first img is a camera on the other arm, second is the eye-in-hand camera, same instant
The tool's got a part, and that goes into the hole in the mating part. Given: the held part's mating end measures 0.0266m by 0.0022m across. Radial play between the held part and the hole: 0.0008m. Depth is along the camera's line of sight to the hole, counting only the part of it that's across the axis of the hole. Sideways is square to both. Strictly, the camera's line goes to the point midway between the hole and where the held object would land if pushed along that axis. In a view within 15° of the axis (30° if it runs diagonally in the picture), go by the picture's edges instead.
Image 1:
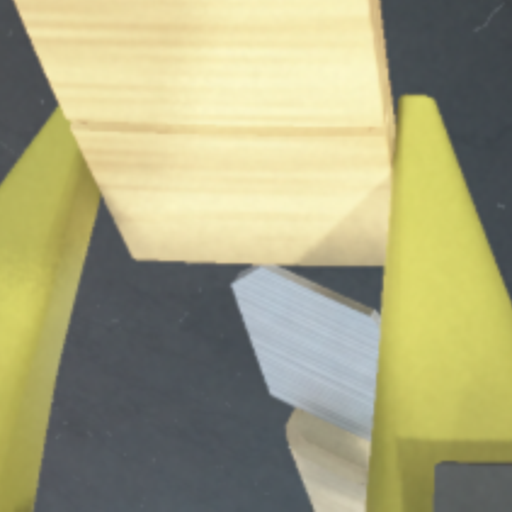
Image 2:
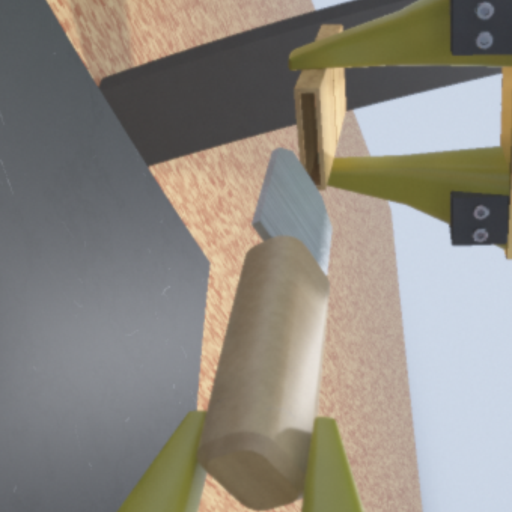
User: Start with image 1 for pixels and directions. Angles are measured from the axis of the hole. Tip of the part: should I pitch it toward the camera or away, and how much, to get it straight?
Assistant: Toward, 2.7°
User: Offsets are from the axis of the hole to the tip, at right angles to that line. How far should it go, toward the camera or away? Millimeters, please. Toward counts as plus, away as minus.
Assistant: -1.6 mm
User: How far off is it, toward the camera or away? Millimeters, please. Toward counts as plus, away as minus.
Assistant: +1.6 mm
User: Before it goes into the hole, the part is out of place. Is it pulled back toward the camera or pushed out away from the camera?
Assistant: Pulled back
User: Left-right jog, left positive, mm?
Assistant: 3.6 mm
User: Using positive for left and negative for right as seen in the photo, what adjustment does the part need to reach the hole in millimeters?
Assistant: +3.6 mm
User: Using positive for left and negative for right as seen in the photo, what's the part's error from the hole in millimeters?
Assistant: -3.6 mm
